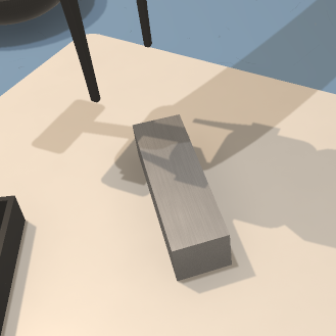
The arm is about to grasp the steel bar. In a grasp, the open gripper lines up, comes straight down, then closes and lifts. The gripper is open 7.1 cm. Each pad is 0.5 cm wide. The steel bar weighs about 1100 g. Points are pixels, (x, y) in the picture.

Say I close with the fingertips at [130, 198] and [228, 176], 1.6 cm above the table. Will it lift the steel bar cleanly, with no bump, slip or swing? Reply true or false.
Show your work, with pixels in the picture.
Way in: clear.
The fingers overlap it by 1.5 cm from their tips.
Width at the pads: 3.6 cm
Once gripped, the pads press on it head-on.
Weight: about 1100 g
Center of mass: [178, 189], 0.1 cm horizontally from the middle of where it's gripped
The pads can hold that.
Answer: true
